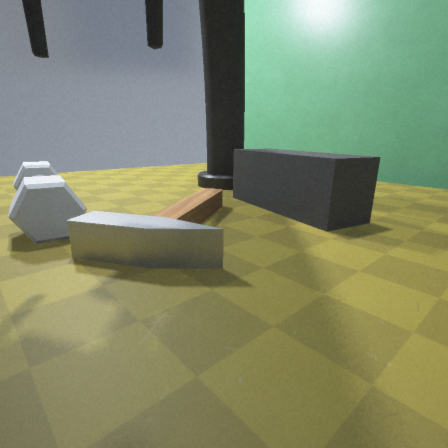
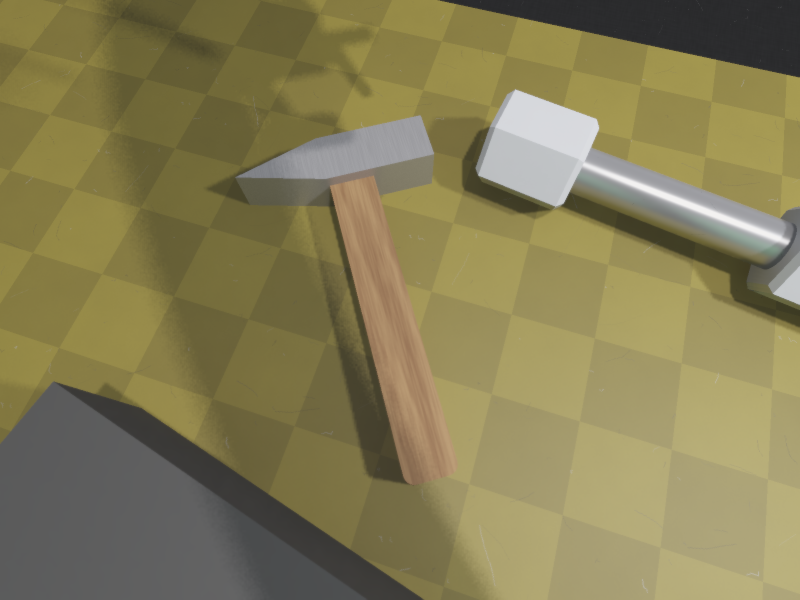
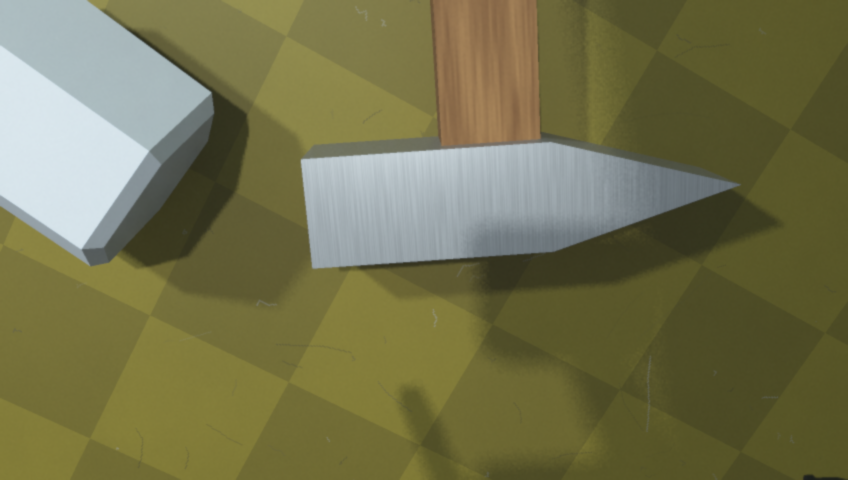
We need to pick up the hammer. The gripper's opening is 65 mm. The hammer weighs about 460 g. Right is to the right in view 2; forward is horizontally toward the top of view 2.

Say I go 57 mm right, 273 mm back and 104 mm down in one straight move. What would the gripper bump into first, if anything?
The box
